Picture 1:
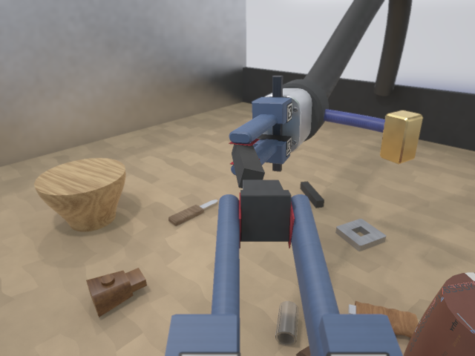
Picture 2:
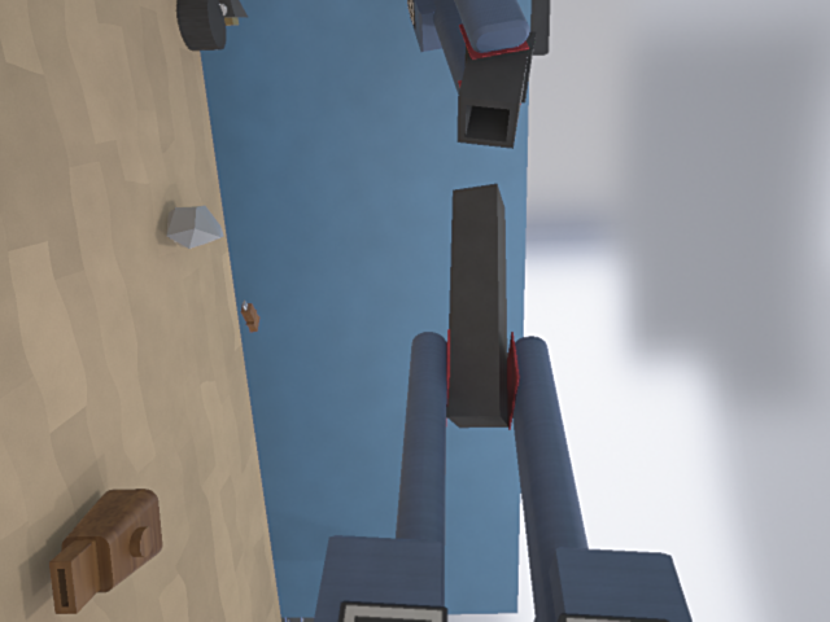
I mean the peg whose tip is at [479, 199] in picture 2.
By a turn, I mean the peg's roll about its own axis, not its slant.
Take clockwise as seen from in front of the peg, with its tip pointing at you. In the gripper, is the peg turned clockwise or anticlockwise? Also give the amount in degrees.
17 deg clockwise
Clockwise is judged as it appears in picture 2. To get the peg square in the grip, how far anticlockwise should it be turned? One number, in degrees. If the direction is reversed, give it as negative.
-17
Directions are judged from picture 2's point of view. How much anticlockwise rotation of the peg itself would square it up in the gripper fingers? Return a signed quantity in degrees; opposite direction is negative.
-17
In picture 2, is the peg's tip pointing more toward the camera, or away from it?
away
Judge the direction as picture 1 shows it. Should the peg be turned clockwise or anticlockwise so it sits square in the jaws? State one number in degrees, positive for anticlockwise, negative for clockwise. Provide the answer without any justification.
17
